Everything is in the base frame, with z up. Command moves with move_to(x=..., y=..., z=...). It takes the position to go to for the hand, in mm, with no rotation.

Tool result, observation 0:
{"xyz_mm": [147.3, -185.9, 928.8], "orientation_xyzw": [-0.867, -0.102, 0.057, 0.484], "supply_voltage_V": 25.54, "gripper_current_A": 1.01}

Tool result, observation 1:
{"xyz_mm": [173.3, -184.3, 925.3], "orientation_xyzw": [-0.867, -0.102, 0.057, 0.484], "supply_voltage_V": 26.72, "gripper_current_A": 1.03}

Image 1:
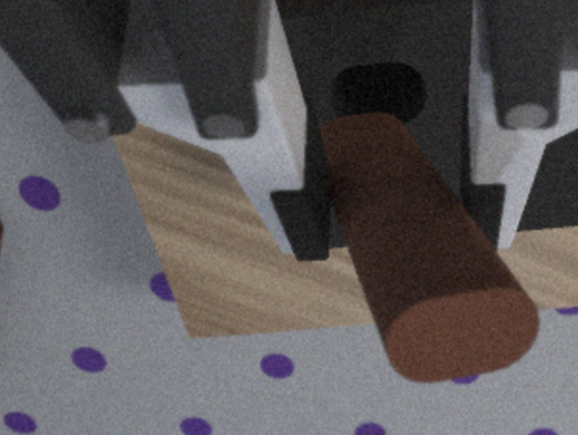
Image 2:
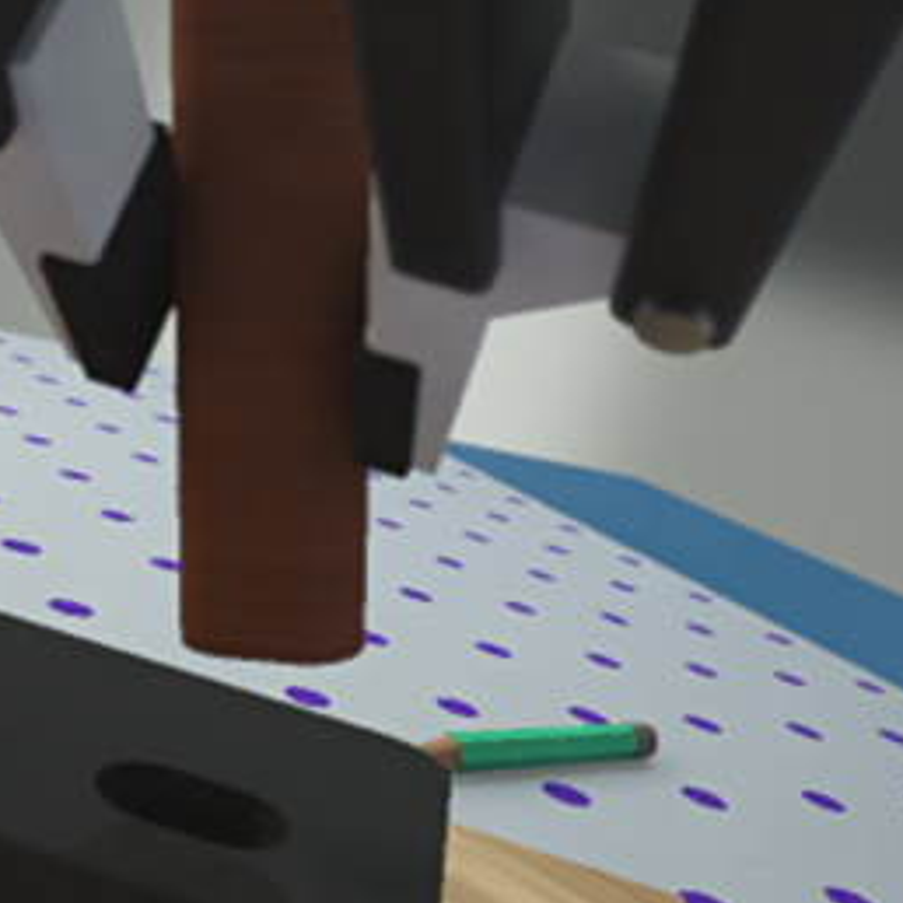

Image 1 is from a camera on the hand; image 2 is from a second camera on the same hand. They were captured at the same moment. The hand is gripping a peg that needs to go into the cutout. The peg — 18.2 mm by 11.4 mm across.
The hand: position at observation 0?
[147.3, -185.9, 928.8]
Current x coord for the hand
173.3 mm
